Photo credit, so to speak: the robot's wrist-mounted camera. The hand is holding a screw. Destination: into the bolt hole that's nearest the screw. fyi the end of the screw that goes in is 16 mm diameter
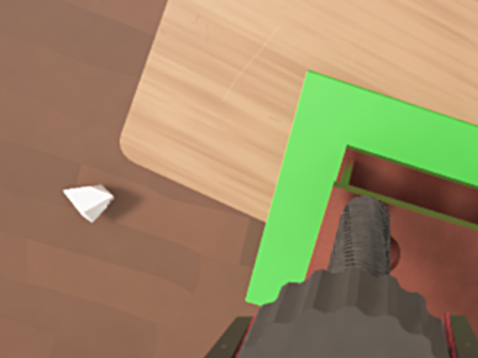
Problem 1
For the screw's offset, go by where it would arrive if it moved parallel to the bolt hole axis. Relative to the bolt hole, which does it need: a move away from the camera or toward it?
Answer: away
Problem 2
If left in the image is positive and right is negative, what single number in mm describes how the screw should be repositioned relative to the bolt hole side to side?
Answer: -5 mm
